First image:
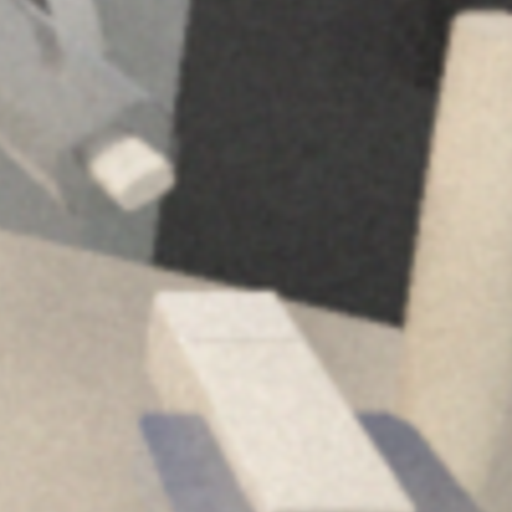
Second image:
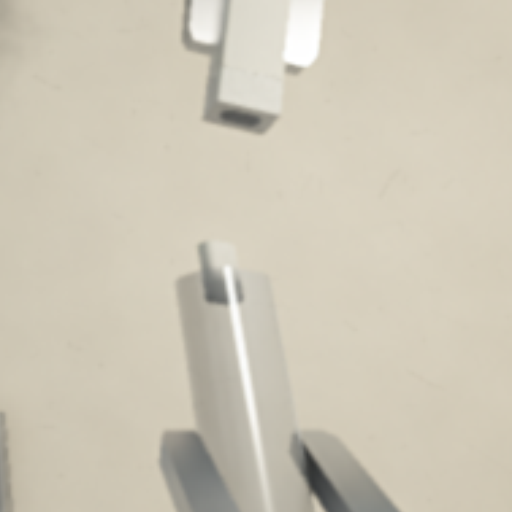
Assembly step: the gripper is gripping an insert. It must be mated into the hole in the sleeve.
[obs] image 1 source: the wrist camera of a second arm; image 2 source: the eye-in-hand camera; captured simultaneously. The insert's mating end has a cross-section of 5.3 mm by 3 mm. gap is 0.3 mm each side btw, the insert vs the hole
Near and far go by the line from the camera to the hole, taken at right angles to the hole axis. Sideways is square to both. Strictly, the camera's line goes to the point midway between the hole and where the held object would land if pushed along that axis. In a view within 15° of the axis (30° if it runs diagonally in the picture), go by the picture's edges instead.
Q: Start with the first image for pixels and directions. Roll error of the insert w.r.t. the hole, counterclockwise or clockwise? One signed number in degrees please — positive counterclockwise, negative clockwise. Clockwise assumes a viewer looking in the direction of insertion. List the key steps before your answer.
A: Across its tip, its midline runs from (121, 202) to (173, 171)
Matched to the hole, that would run from (120, 191) to (174, 183)
So it's rolled about 26° clockwise
So: -26
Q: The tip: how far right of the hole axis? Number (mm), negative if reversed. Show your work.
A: Tip at (147, 187), hole at (210, 331)
Gap along the axis ≈ 21.1 mm
Pushed straight in, it lands at (230, 327)
Its miss has a component of 20.1 px right
Scale that way ≈ 13.49 px/mm
Offset = 20.1 / 13.49 = 1.5 mm
So: 1.5
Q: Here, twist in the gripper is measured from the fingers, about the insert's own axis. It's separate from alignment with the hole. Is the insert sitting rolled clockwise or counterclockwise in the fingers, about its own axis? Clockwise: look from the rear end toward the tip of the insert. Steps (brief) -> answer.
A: Across its tip, its midline runs from (121, 202) to (173, 171)
Square in the fingers, that would run from (120, 190) to (174, 183)
So it's rolled about 27° clockwise
So: Clockwise
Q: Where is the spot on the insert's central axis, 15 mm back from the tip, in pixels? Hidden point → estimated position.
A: (59, 110)
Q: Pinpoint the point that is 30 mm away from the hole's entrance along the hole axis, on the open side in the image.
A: (101, 141)
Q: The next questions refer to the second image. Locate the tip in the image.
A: (215, 245)
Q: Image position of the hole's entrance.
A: (240, 118)
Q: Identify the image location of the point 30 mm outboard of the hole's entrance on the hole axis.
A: (218, 309)
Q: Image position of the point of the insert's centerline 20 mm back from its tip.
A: (240, 391)
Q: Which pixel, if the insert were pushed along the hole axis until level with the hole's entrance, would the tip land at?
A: (230, 114)
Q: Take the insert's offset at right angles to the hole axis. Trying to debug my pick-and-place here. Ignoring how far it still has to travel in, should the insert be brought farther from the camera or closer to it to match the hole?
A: Farther
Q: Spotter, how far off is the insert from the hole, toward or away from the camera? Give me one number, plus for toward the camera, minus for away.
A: +0.8 mm
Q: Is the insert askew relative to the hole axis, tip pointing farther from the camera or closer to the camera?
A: Closer
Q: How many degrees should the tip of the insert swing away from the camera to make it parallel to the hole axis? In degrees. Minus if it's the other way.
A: 5
